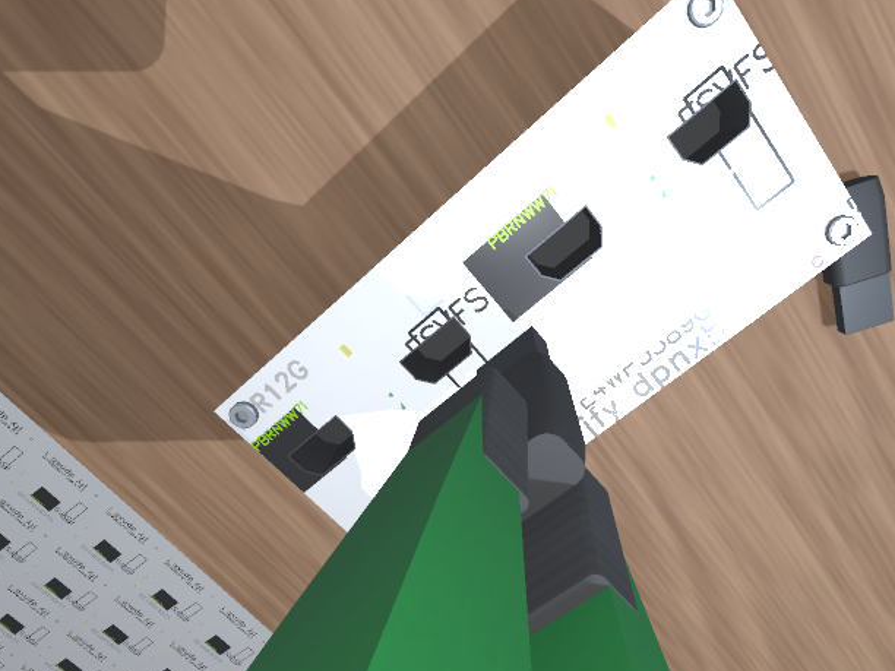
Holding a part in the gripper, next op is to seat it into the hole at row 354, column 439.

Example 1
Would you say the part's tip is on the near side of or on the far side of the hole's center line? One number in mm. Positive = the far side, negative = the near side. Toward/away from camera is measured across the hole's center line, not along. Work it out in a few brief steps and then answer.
Leading end at [515, 360], hole at [439, 354]
Gap along the axis ≈ 8.9 mm
Pushed straight in, it lands at [514, 349]
Its miss has a component of 13.7 px to the near side
Scale that way ≈ 3.92 px/mm
Offset = 13.7 / 3.92 = 3.5 mm
So: -3.5

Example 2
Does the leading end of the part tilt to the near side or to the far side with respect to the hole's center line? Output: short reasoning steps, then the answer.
Leading end at [515, 360]
10 mm back along its center line: [517, 378]
If it were straight, that would be at [517, 375]
The difference has a component of 3.3 px to the far side
At about 4.43 px/mm, that's 3.3 / 4.43 = 0.7 mm
Its back end leans asin(0.7 / 10) = 4° that way, so its leading end points to the near side
So: near side
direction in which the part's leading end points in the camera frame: [-0.03, -0.41, 0.91]
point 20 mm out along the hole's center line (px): [430, 382]
